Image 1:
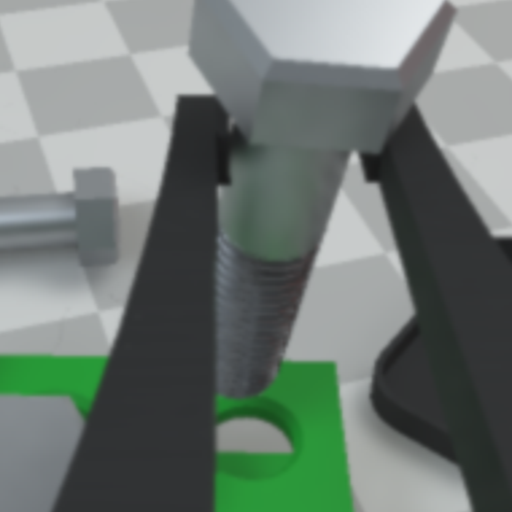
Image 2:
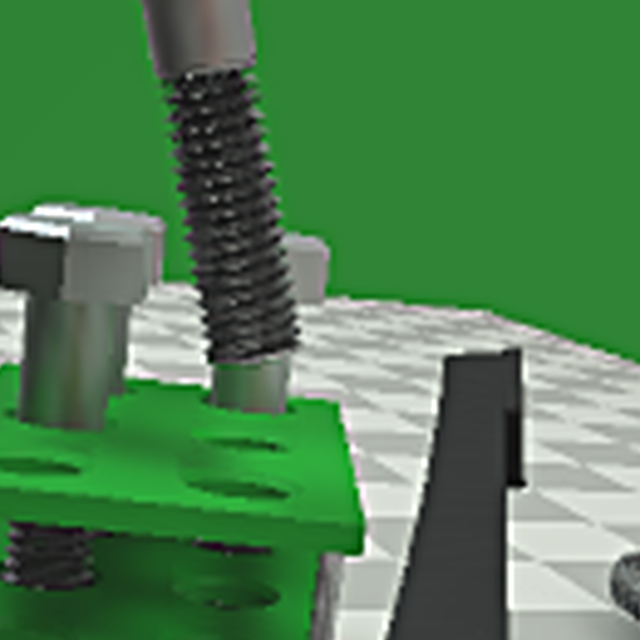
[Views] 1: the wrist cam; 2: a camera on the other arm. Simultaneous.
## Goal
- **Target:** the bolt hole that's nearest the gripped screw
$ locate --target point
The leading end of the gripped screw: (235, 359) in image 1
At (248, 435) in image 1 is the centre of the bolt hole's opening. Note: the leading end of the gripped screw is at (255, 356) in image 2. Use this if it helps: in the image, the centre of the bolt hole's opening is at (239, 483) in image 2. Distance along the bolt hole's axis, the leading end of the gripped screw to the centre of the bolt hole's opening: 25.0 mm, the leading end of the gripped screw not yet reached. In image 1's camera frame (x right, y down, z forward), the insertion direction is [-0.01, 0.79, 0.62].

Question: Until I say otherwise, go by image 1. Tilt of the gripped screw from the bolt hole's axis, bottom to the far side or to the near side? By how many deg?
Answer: far side, 15 degrees

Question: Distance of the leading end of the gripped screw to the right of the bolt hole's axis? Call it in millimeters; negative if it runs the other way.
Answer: -4.2

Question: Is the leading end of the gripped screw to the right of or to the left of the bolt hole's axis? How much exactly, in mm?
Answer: left, 4.2 mm

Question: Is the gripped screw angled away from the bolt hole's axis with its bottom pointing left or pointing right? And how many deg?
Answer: left, 5 degrees

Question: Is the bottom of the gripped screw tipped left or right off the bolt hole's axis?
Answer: left

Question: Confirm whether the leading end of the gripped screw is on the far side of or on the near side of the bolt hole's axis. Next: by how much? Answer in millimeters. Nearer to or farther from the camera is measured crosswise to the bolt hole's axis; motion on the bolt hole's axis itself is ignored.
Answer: 0.0 mm
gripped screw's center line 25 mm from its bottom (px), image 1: (249, 301)
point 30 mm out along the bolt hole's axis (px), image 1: (255, 345)
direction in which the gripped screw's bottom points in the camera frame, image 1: [-0.08, 0.59, 0.81]
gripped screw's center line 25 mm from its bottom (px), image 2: (234, 230)
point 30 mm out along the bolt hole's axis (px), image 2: (256, 333)
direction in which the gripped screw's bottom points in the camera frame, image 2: [0.13, 0.94, 0.31]
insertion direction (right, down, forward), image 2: [-0.14, 0.97, 0.21]
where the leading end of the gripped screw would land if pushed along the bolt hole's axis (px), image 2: (242, 478)
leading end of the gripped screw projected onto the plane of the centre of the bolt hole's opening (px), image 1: (230, 434)
